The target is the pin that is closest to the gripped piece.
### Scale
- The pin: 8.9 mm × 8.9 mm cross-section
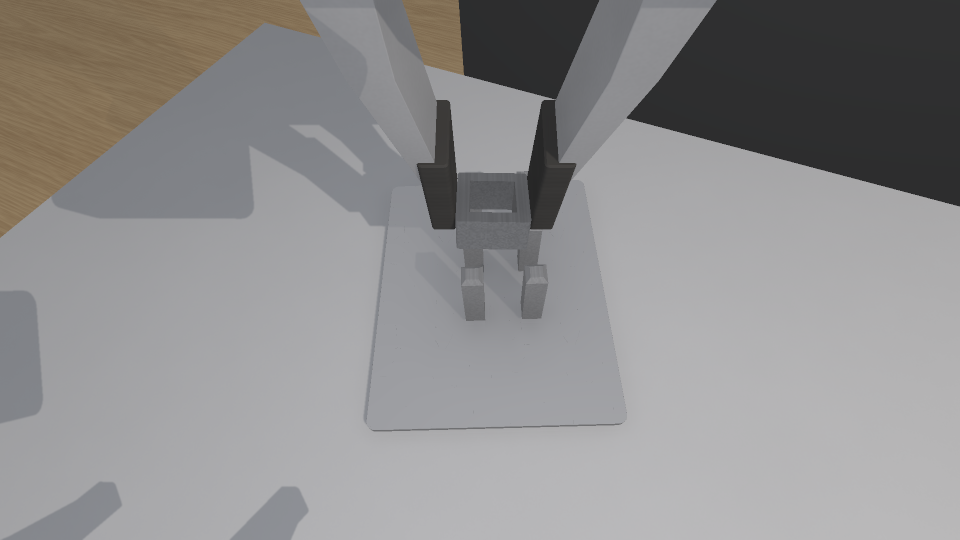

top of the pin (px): [471, 273]
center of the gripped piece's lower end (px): [491, 224]
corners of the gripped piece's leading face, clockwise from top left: [458, 200], [522, 201], [527, 250], [456, 249]
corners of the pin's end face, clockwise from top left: [465, 268], [478, 268], [478, 279], [465, 279]
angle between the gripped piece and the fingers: 20°
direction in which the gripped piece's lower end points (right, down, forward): [-0.02, 0.63, 0.78]
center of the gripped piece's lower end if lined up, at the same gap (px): [468, 234]
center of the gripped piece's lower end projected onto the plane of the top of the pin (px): [491, 264]
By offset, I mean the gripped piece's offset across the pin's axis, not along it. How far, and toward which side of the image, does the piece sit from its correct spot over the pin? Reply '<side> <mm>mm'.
right 8mm
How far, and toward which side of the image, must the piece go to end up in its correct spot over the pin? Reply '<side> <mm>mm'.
left 8mm
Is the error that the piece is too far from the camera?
Yes
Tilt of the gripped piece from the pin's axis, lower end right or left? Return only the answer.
left
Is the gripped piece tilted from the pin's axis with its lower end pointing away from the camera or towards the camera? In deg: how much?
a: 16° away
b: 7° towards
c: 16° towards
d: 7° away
b
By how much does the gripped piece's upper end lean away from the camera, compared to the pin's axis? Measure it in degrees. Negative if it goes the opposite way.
+7
